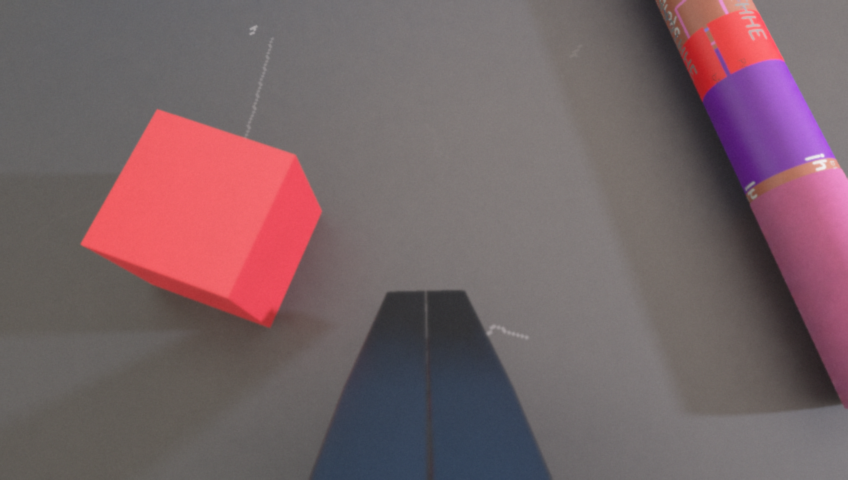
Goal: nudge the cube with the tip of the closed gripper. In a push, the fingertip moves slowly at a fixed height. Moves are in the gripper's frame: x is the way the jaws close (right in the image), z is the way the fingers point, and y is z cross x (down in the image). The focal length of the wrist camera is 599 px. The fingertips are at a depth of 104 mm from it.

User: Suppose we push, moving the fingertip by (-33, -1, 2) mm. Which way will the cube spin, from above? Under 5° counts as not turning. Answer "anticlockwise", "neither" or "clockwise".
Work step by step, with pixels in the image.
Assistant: The push goes from (426, 298) to (237, 289).
In the image, it goes mostly left.
The center of mass is at (217, 225).
The push's line passes below the center of mass.
Pushing left, below the center of mass, turns it clockwise.
Answer: clockwise
